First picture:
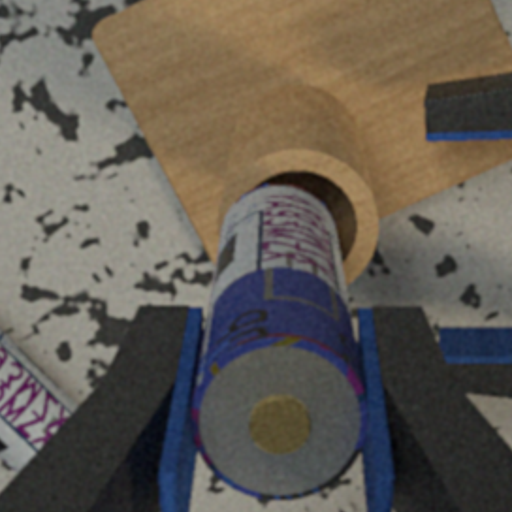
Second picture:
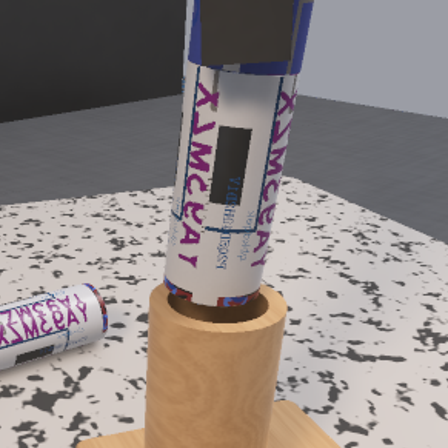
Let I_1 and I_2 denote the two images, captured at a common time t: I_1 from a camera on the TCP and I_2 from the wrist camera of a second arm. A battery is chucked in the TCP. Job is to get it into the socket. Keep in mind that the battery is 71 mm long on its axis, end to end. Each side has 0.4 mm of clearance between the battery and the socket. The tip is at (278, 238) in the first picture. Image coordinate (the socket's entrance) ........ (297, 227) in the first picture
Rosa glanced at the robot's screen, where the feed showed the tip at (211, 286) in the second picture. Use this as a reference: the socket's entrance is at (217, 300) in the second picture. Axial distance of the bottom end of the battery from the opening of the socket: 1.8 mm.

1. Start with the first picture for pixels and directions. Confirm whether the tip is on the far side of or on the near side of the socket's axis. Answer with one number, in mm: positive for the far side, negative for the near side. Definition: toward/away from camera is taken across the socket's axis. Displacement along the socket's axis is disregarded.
+1.6

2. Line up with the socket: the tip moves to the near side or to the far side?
Near side

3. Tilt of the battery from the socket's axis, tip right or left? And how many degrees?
1° left

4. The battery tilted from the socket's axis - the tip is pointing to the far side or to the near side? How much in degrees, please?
3° to the far side

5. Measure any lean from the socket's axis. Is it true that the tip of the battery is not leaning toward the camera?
Yes

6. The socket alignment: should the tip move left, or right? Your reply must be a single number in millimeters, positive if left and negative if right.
-3.5

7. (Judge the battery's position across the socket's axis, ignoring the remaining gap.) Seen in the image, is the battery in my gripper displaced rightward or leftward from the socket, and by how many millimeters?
Leftward, 3.5 mm

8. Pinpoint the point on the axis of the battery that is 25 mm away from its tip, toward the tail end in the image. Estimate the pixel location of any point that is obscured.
(278, 286)

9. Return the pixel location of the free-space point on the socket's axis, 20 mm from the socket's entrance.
(298, 269)

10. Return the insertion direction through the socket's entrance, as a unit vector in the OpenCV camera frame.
[0.00, -0.26, 0.96]

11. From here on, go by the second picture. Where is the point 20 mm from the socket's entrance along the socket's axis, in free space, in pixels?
(225, 210)

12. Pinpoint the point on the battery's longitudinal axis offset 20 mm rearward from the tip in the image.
(224, 197)

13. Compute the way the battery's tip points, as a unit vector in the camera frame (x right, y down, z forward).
[-0.08, 0.85, 0.52]

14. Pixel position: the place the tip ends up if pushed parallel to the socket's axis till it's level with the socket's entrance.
(210, 293)

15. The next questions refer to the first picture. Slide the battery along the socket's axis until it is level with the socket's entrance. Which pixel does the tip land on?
(278, 235)
